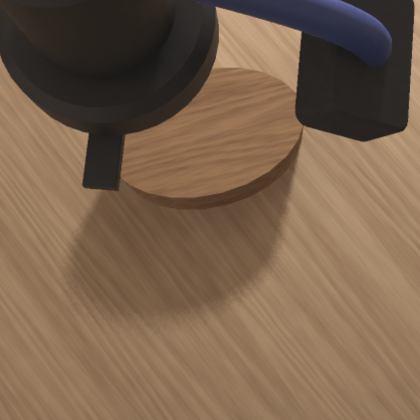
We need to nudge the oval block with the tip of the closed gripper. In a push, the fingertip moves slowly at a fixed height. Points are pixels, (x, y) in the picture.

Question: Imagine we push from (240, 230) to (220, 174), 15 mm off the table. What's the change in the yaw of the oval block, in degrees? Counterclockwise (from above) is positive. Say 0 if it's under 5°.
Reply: 0
